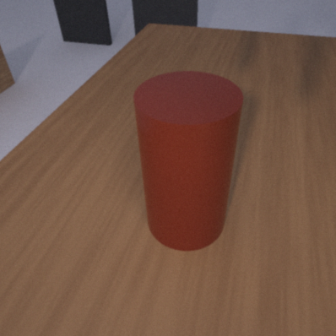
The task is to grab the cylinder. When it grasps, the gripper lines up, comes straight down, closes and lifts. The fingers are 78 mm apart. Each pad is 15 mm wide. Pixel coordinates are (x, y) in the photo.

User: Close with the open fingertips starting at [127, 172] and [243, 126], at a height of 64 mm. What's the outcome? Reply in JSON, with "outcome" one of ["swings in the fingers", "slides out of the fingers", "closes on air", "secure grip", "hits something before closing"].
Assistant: {"outcome": "secure grip"}
